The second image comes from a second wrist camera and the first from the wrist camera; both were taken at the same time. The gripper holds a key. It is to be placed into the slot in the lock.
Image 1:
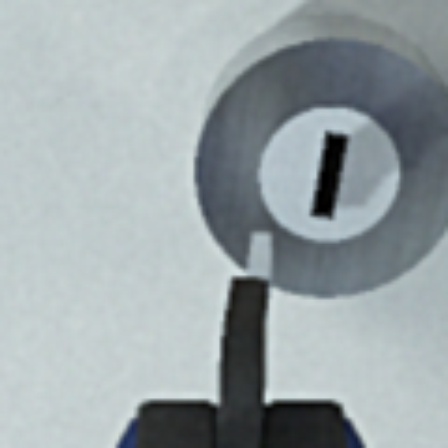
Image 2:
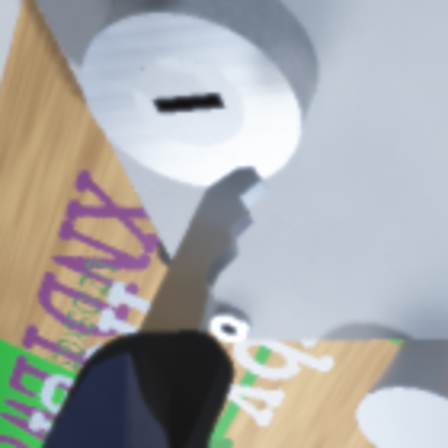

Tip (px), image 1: [262, 265]
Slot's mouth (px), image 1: [329, 176]
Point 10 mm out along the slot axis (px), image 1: [333, 212]
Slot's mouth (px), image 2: [188, 103]
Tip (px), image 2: [248, 170]
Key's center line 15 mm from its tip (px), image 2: [206, 263]
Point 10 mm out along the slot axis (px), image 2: [164, 156]
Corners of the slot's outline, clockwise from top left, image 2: [151, 98], [219, 92], [226, 107], [159, 114]
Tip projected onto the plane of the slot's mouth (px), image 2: [263, 133]
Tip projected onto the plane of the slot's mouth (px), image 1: [262, 239]
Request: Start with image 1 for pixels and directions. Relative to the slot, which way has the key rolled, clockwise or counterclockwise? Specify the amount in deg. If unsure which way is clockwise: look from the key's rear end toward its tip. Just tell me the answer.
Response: 7.4 degrees counterclockwise
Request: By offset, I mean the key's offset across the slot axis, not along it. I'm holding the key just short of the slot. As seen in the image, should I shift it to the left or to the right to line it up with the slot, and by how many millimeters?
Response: To the right, 7.6 mm
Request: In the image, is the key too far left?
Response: Yes
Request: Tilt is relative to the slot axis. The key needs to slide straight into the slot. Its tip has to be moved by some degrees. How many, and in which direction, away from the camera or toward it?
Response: 5.5 degrees, toward the camera.
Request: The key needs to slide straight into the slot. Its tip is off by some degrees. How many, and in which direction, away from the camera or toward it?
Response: 5.5 degrees, away from the camera.
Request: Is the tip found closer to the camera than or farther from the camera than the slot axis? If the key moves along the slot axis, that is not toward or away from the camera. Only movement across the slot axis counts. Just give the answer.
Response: Farther
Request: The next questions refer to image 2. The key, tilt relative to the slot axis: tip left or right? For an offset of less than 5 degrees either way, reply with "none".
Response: none
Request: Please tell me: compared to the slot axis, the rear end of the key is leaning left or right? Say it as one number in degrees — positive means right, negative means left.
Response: -2.3
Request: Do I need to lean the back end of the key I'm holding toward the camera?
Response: Yes.
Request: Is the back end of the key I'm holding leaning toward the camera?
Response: No.
